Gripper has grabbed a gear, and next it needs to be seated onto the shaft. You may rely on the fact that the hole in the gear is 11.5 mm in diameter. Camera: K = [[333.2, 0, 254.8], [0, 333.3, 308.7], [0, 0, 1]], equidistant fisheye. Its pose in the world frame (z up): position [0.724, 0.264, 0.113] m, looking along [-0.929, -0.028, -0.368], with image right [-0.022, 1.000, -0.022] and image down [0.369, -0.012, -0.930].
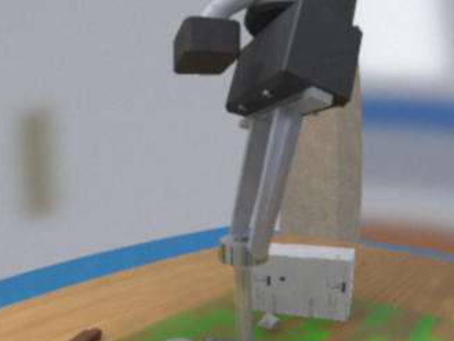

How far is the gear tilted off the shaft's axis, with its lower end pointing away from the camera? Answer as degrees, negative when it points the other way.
7
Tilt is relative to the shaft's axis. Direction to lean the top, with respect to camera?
Away from the camera.
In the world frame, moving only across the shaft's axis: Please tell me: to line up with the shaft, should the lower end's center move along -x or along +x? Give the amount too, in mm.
Can't tell exactly from this view: somewhere between 4 mm -x and 10 mm +x. I'd look again from closer, or from another side.
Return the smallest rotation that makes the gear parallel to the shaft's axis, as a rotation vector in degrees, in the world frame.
[2, -6, 0]
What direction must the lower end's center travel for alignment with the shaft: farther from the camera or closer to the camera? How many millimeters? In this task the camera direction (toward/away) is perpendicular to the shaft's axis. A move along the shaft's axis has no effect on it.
Hard to tell from this view: probably between 1 mm closer and 13 mm farther. A closer look or another angle would help.
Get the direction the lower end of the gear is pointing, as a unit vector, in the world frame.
[-0.11, -0.04, -0.99]
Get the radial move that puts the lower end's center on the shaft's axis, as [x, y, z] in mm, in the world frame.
[-1.9, -1.0, 0.0]
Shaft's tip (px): (242, 266)
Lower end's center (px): (243, 258)
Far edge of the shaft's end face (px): (242, 264)
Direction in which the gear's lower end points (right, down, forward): [-0.01, 0.88, 0.47]
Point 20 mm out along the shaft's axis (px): (241, 232)
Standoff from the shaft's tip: 5 mm
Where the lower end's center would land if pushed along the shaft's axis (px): (243, 267)
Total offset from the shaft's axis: 2 mm
